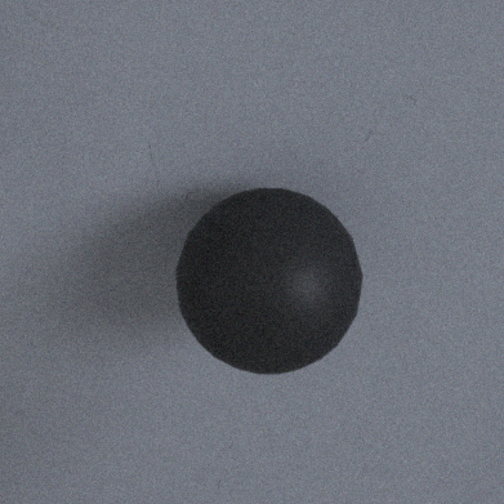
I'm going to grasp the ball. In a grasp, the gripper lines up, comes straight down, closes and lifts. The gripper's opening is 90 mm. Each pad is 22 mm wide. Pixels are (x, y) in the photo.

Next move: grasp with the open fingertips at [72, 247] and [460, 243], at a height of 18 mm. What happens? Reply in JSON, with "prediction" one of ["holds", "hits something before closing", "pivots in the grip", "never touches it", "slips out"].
{"prediction": "holds"}
